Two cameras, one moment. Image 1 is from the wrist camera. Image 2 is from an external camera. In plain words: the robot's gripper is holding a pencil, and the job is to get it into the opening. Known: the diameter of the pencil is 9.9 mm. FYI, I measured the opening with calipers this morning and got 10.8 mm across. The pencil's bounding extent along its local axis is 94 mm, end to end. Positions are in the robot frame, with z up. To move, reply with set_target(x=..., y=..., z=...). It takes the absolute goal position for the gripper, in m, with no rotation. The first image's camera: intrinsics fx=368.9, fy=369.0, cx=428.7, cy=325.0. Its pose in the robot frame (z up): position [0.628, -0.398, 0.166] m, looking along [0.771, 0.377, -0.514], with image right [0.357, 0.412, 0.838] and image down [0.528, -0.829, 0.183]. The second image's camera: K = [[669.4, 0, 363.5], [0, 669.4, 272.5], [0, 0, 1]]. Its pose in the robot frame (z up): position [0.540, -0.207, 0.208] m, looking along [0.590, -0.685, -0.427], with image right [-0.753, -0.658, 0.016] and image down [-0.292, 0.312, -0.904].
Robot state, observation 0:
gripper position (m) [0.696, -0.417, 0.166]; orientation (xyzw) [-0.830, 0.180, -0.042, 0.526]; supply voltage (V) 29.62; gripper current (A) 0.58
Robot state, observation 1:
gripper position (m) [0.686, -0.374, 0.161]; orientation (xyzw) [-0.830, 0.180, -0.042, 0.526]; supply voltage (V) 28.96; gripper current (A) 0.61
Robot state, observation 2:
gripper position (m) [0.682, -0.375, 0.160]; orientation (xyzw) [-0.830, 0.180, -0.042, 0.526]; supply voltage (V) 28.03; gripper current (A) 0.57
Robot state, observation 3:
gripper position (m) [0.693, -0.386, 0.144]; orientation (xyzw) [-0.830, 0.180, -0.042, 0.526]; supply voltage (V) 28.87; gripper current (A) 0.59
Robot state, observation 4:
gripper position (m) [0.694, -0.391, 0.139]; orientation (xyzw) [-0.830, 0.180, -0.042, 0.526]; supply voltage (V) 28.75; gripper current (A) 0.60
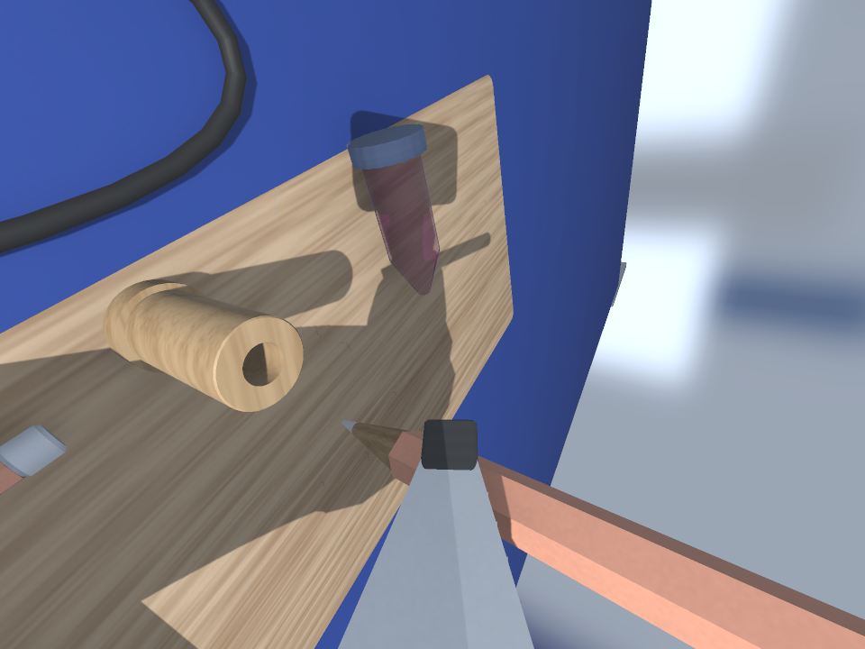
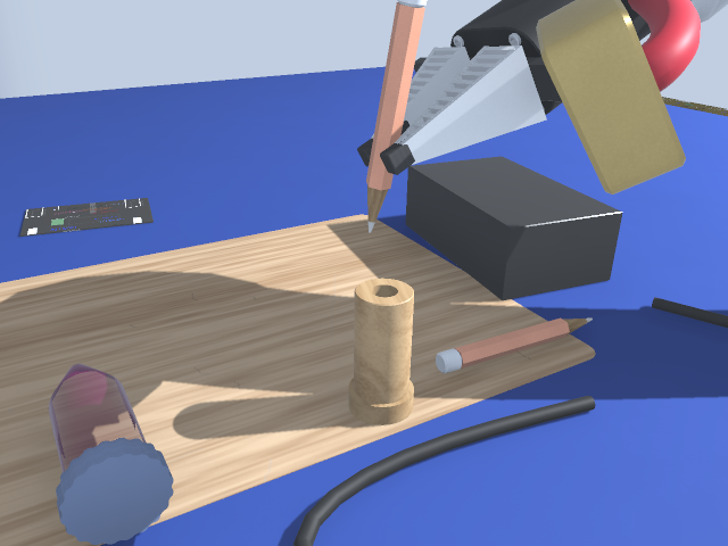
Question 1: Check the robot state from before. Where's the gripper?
[0.694, -0.391, 0.139]
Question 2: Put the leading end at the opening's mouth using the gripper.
set_target(x=0.683, y=-0.387, z=0.119)
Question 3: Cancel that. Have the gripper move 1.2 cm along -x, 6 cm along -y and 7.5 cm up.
set_target(x=0.682, y=-0.451, z=0.214)
